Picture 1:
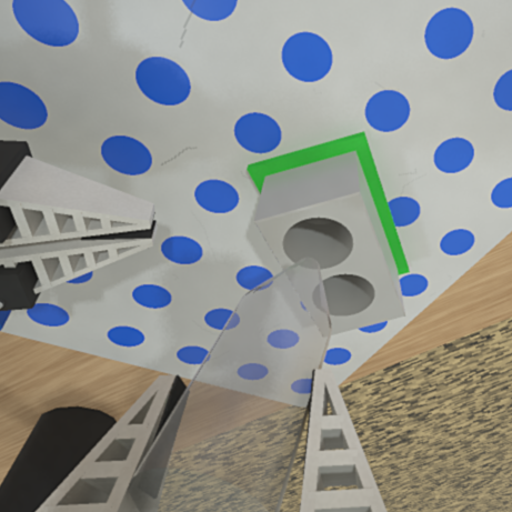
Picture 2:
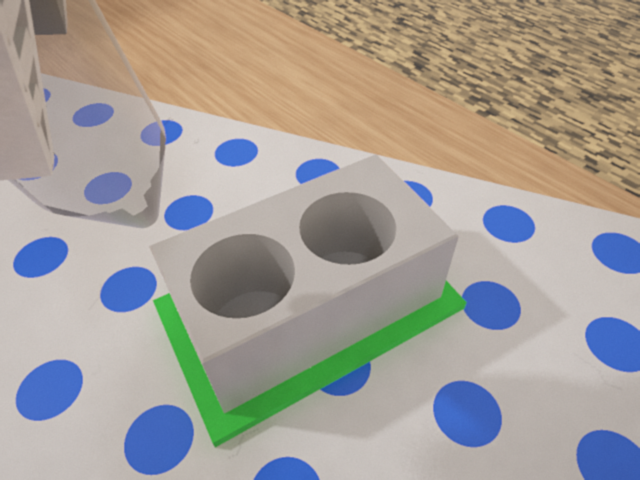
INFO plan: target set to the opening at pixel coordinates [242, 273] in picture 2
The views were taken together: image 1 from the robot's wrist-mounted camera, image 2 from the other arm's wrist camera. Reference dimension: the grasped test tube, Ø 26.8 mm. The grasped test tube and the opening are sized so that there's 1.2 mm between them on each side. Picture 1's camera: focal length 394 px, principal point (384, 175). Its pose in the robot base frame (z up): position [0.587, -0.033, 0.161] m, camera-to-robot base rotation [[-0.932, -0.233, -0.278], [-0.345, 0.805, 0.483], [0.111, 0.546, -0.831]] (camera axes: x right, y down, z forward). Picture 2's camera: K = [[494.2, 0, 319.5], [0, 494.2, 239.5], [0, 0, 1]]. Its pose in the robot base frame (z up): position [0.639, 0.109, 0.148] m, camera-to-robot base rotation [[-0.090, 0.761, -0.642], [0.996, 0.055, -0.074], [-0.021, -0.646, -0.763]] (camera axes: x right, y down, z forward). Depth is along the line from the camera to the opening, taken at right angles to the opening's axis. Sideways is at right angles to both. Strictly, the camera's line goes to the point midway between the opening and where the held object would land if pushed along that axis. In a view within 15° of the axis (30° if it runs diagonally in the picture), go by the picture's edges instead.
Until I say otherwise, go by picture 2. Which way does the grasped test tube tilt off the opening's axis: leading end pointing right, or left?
right
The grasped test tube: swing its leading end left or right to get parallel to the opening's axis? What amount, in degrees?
8° left
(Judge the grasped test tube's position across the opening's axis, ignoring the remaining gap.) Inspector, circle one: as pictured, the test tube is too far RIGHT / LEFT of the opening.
Left
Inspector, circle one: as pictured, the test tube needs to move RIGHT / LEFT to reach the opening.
Right
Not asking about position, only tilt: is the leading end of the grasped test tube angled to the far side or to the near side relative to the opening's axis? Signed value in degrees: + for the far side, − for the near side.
12
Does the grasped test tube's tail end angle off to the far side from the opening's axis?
no
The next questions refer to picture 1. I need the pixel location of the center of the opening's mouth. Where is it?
(318, 244)
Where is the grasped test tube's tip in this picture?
(309, 265)
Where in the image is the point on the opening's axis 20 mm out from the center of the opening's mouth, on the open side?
(317, 281)
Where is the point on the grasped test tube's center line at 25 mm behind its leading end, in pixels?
(283, 325)
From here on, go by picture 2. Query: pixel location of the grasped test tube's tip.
(144, 215)
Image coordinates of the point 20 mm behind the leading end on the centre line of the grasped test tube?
(103, 164)
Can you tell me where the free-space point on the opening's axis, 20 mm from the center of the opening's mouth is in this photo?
(231, 225)
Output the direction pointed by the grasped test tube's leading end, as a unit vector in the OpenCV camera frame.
[0.07, 0.43, 0.90]
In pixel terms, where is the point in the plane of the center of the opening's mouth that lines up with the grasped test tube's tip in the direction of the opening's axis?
(176, 289)
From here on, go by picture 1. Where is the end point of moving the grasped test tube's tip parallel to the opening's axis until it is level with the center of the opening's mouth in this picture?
(313, 209)
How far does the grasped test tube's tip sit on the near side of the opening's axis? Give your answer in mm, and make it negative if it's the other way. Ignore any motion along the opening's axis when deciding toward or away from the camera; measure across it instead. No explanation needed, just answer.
18.2
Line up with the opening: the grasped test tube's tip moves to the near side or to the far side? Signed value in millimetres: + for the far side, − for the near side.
18.2
